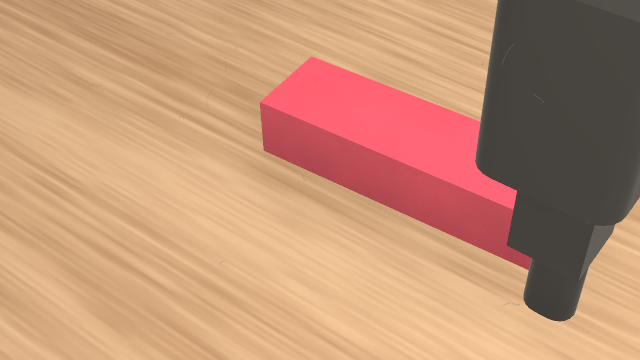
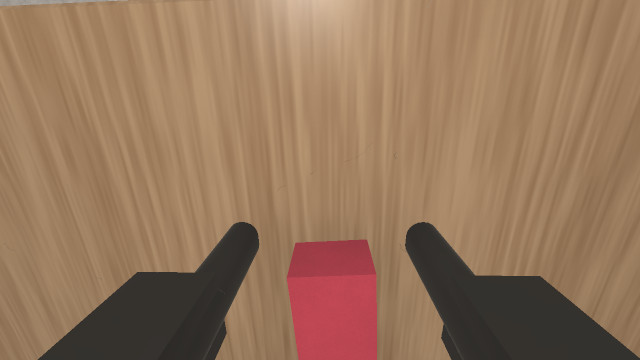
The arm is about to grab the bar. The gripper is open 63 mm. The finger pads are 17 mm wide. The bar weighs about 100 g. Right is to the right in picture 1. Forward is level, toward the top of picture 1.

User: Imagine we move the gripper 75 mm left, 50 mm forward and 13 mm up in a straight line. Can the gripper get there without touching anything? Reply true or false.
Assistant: true
